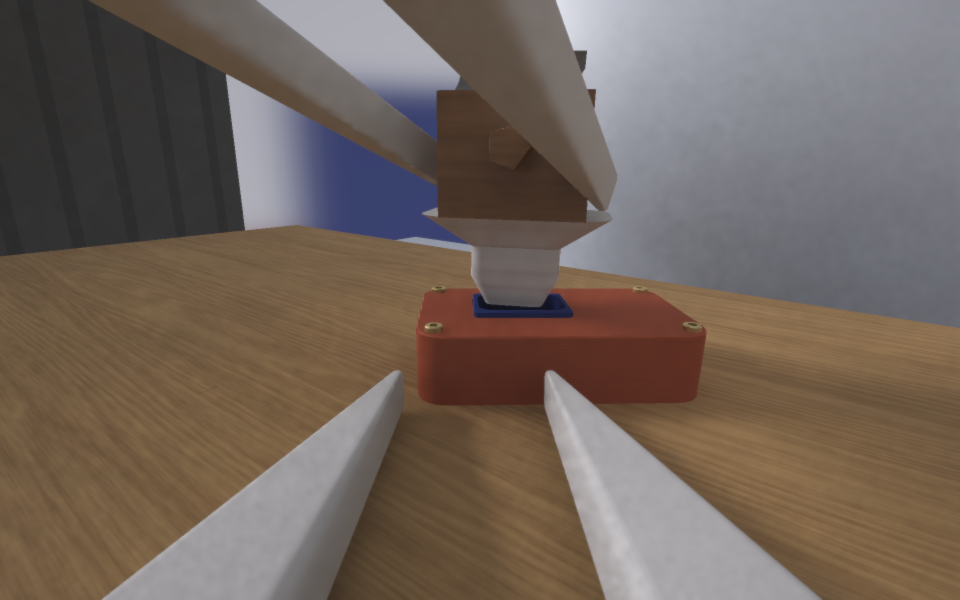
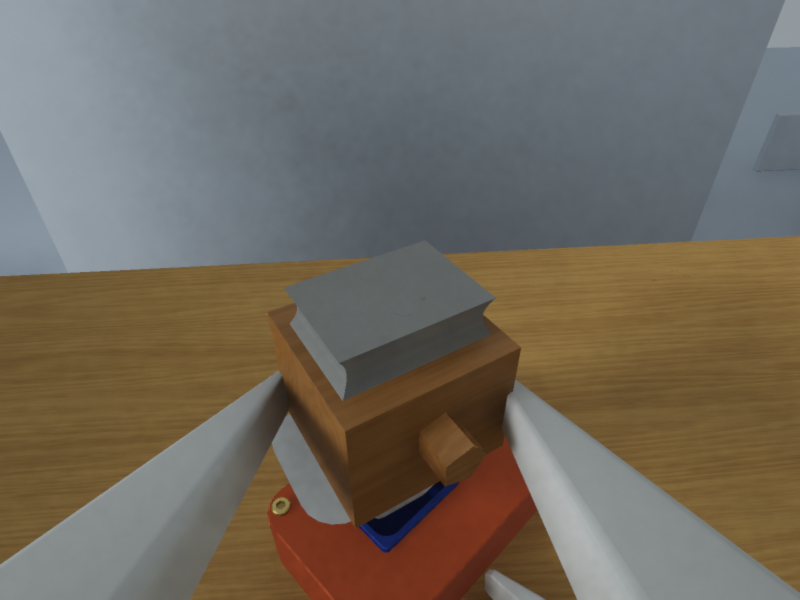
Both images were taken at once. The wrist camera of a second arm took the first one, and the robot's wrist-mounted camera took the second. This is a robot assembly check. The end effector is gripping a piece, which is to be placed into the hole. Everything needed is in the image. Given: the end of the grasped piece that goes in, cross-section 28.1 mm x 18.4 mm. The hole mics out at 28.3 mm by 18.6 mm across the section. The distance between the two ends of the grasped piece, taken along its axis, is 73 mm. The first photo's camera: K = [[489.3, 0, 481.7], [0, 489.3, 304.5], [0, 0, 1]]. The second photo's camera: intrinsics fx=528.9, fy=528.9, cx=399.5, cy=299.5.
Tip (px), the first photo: (514,300)
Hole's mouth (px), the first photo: (520,301)
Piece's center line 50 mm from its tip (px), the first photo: (520,144)
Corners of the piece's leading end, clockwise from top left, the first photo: (490,294), (543,297), (541,307), (484,303)
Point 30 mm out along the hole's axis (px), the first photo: (523,211)
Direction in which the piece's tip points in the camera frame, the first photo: [-0.01, 0.96, 0.29]
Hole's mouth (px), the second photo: (398,488)
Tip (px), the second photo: (392,489)
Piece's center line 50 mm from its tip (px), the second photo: (389,370)
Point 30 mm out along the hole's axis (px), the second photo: (398,423)
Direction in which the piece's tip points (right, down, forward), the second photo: [0.00, 0.79, 0.62]
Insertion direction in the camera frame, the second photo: [0.00, 0.79, 0.62]
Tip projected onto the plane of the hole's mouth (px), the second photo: (392,489)
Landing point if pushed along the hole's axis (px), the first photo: (514,301)

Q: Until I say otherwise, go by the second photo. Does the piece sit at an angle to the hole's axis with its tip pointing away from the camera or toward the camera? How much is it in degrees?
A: 0 degrees

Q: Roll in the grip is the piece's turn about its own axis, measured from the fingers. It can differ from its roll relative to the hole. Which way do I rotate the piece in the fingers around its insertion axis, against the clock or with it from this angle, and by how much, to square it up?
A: With the clock, 31°

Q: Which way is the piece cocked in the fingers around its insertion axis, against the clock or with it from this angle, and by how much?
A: Against the clock, 31°

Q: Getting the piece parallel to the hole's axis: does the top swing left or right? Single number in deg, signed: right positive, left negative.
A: 0

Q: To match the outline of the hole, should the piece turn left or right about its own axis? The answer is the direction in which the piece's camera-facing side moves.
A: Right

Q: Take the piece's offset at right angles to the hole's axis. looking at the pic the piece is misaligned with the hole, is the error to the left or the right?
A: to the left

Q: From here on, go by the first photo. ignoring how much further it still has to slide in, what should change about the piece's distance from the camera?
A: make it closer

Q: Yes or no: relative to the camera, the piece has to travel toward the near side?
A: Yes
